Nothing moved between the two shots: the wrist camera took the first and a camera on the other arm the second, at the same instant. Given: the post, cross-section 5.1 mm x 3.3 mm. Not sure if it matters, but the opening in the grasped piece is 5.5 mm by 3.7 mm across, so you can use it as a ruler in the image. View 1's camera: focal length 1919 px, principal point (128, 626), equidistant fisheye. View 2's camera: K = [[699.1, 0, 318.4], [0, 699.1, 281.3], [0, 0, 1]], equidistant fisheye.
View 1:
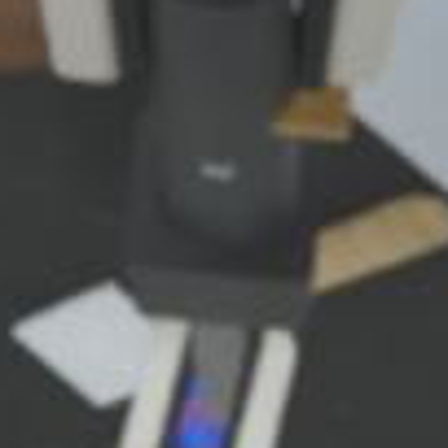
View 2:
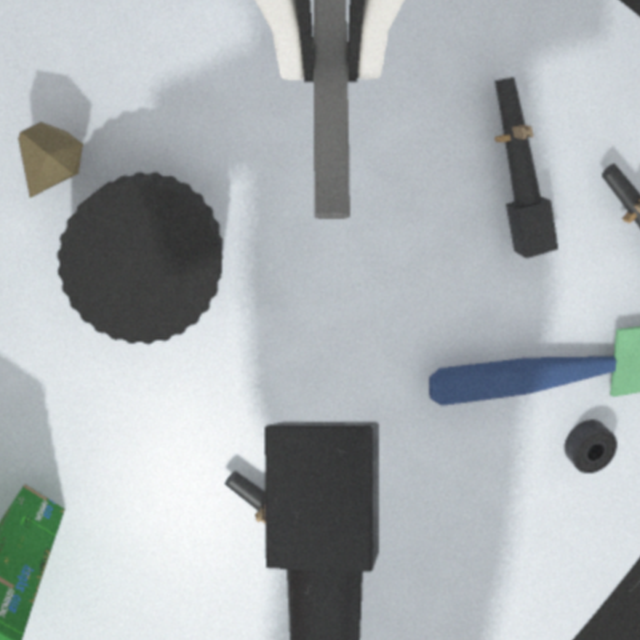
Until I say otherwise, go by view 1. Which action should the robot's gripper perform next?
Twist the grasped piece 8° clockwise, as seen from its tail end. Shift the grasped piece 1.2 mm left. Then slide it straight on.
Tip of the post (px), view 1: (216, 319)
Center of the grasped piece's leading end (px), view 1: (227, 253)
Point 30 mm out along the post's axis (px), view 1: (212, 247)
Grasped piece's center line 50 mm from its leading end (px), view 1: (222, 52)
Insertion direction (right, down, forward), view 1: [0.06, 0.04, 1.00]
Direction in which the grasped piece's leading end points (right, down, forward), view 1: [0.06, 0.04, 1.00]
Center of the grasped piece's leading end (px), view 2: (324, 423)
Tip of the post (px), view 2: (332, 216)
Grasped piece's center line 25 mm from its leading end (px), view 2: (324, 600)
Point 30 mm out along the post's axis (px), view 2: (333, 432)
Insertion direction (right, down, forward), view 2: [0.00, -0.99, 0.16]
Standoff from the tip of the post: 28.8 mm
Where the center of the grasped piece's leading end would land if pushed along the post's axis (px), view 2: (323, 216)
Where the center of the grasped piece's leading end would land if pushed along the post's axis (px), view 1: (229, 322)
